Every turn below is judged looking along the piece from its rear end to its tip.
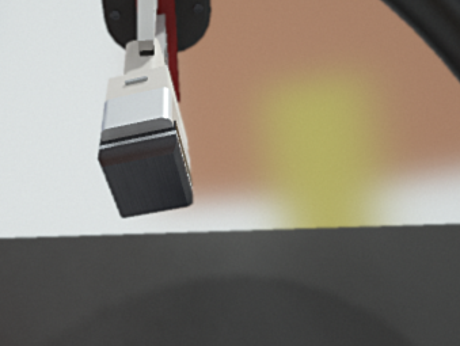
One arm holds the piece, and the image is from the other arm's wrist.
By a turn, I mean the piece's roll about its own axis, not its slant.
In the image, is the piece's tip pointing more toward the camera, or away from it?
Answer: toward
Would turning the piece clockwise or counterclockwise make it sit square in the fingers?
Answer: counterclockwise
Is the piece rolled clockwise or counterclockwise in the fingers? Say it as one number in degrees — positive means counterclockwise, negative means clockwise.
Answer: -10
